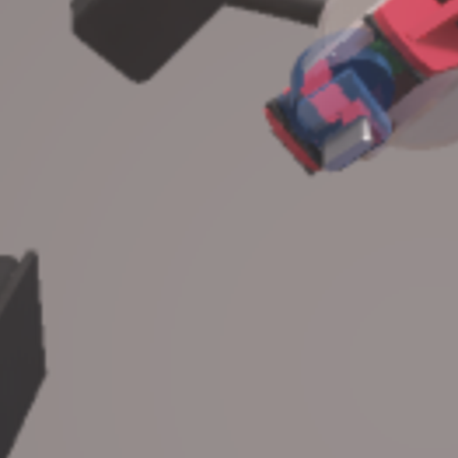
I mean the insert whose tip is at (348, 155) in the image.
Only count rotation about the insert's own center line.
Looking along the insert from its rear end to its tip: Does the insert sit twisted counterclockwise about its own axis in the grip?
yes
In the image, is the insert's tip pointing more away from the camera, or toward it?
toward
